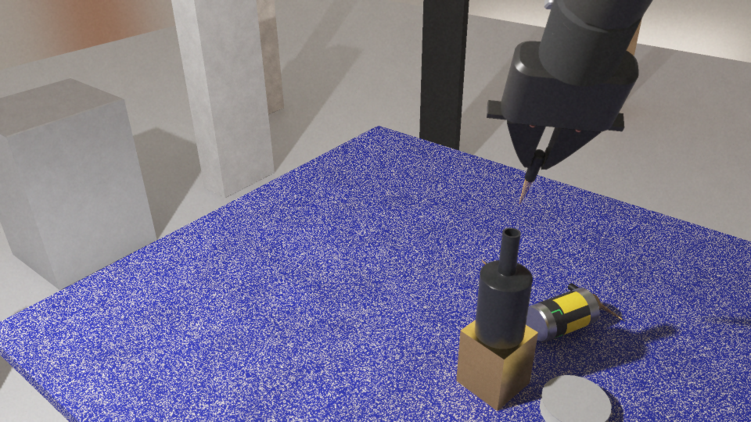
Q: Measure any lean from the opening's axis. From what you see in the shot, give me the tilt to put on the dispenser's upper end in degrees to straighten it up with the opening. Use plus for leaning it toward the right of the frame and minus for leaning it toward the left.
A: -7°
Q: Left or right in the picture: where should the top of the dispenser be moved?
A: Left
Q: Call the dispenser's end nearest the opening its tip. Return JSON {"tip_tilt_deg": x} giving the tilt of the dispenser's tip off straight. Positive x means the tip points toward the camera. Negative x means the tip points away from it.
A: {"tip_tilt_deg": -29}
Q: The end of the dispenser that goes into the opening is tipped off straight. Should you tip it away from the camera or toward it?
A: toward
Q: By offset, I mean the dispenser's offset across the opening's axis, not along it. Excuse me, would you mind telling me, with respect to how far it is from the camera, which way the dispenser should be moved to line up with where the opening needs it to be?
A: Nearer the camera
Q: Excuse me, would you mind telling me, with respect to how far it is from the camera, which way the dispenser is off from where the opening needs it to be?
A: Too far from the camera
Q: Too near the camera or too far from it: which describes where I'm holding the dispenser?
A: Too far from it.
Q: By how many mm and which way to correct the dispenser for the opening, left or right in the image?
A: 4.2 mm left
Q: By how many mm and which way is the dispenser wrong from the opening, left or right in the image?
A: 4.2 mm right
